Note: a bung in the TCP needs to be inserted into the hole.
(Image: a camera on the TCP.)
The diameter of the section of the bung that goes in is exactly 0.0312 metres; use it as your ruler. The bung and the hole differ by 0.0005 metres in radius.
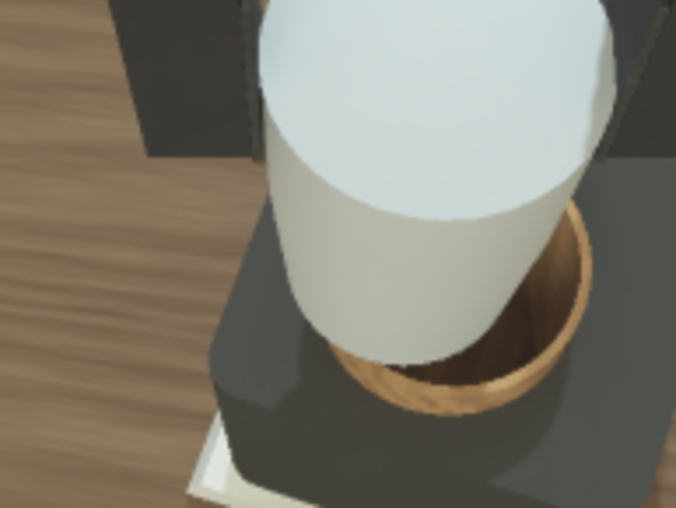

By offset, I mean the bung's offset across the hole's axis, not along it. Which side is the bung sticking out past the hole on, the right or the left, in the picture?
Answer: left

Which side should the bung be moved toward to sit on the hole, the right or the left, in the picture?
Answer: right

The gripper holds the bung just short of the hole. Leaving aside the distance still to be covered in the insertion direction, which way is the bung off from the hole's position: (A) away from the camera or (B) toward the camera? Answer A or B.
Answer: B

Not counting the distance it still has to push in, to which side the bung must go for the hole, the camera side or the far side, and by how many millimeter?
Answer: To the far side, 4.7 mm.

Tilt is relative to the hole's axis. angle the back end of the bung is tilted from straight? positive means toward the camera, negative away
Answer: -6.2°

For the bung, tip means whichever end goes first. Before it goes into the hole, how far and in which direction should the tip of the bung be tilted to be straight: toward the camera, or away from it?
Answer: 6.2° away from the camera
